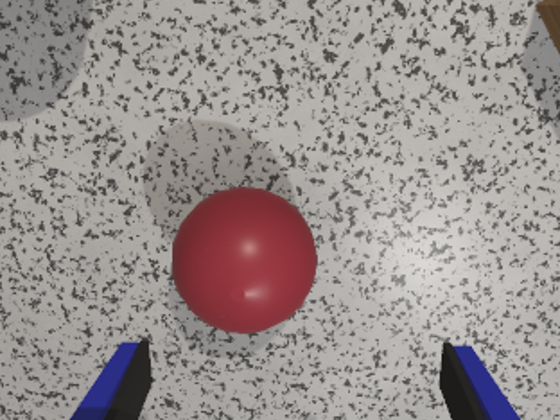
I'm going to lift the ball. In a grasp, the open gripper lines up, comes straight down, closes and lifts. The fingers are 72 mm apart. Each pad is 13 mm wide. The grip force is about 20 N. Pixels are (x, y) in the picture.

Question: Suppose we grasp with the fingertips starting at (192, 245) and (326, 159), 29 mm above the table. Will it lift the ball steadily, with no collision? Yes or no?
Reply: No
